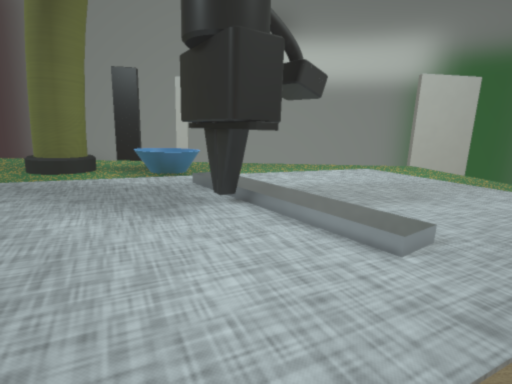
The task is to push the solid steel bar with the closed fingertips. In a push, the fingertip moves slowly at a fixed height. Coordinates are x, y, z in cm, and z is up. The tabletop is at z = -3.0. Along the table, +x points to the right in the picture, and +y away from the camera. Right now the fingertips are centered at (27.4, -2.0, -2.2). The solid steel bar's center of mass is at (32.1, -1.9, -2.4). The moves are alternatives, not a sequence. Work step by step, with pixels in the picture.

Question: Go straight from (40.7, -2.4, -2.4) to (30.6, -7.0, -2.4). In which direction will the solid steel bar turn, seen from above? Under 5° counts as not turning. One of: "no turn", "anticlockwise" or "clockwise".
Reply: Center of mass: (274, 196)
Path: (366, 200) to (259, 210)
Looking along the push, its line passes 4.1 cm left of the center of mass.
Pushing on the left turns it clockwise.
Answer: clockwise

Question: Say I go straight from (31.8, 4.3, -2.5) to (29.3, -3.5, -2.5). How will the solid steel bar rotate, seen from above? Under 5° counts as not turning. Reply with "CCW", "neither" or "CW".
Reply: Center of mass: (274, 196)
Path: (268, 185) to (244, 200)
Looking along the push, its line passes 2.1 cm right of the center of mass.
Pushing on the right turns it counterclockwise.
Answer: CCW

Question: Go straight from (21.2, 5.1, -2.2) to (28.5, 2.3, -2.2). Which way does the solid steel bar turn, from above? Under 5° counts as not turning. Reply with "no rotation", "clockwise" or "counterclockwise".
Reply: Center of mass: (274, 196)
Path: (177, 179) to (238, 185)
Looking along the push, its line passes 2.5 cm left of the center of mass.
Pushing on the left turns it clockwise.
Answer: clockwise

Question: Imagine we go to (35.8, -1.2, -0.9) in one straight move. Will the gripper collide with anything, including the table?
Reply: Path of the gripper's tip: (224, 193) to (313, 181)
Height above the table: 0.8 cm to 2.1 cm
After 1.0 cm, a finger hits the solid steel bar at (239, 187).
Answer: Yes.

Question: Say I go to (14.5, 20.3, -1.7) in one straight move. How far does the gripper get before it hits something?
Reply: Path of the gripper's tip: (224, 193) to (161, 160)
Height above the table: 0.8 cm to 1.3 cm
After 7.0 cm, a finger hits the solid steel bar at (203, 176).
Answer: About 7.0 cm

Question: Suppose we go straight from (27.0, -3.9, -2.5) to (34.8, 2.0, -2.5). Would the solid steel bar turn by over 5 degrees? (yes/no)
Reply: Center of mass: (274, 196)
Path: (217, 200) to (296, 190)
Looking along the push, its line passes 1.4 cm left of the center of mass.
Pushing on the left turns it clockwise.
Answer: yes
